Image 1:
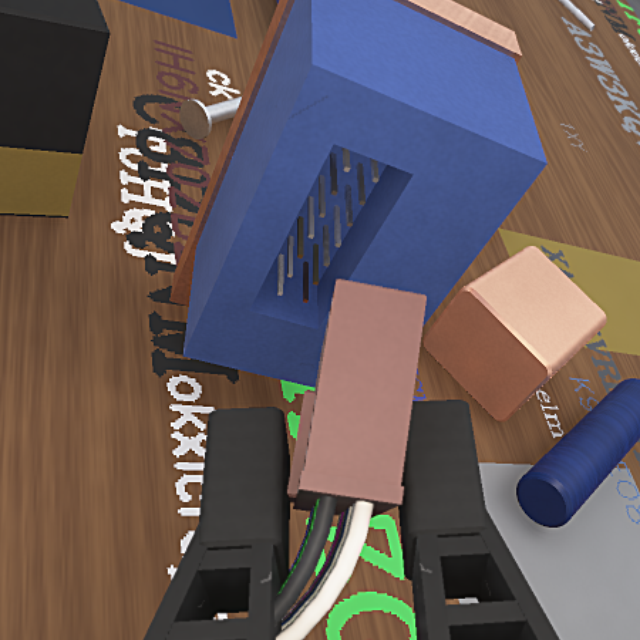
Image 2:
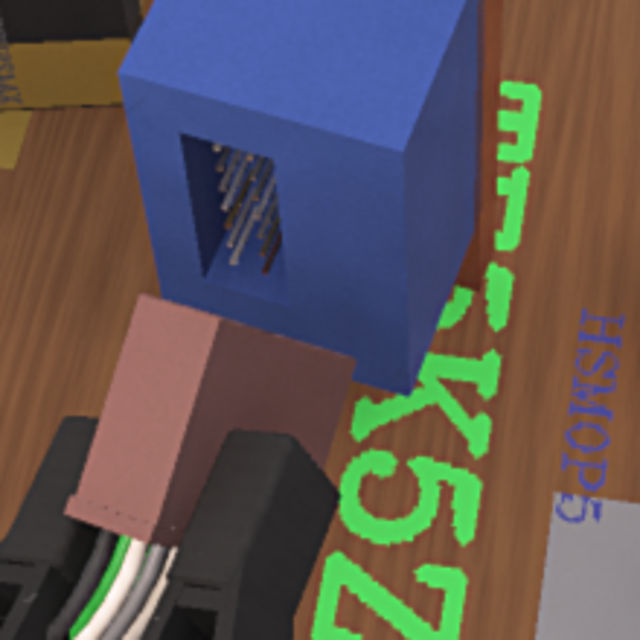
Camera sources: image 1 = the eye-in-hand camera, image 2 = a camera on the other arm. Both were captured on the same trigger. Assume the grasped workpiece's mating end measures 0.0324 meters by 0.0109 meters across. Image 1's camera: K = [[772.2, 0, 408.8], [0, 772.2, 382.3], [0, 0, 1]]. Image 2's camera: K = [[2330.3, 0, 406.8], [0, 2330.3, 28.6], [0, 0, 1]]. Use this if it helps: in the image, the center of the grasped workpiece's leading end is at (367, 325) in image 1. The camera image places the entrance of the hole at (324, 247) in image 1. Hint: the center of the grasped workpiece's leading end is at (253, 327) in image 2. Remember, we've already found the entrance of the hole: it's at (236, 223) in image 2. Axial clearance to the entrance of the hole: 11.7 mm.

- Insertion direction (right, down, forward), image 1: [-0.08, -0.79, 0.61]
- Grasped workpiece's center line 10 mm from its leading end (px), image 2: (227, 411)
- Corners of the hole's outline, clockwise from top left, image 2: (179, 132), (273, 159), (289, 306), (203, 281)
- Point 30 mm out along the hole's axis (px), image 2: (137, 442)
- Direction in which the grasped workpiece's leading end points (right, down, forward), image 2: [0.29, -0.95, 0.14]
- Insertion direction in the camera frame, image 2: [0.33, -0.76, 0.56]
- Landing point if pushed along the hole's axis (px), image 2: (289, 243)
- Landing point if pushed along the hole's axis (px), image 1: (362, 266)
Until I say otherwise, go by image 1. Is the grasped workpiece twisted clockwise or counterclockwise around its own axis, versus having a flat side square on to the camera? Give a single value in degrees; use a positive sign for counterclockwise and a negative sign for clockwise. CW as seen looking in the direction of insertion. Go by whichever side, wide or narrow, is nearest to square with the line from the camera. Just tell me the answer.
-4
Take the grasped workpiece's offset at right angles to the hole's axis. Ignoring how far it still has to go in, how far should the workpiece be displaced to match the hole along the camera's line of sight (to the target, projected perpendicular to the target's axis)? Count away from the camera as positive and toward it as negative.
-4.0 mm
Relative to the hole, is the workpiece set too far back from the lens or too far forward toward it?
Too far back from the lens, 4.0 mm.
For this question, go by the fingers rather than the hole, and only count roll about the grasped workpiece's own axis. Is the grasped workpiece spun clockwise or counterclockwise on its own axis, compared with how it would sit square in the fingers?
Clockwise
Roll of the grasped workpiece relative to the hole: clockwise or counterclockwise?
Counterclockwise
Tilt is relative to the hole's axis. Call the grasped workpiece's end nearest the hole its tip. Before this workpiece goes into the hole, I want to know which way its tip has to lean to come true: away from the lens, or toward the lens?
Away from the lens
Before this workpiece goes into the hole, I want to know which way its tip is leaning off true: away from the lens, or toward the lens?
Toward the lens
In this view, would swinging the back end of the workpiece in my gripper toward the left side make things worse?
Yes
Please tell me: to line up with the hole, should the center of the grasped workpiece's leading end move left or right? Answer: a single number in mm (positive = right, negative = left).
-5.4
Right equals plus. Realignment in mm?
-5.4 mm
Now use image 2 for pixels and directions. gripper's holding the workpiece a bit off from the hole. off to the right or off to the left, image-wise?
to the right
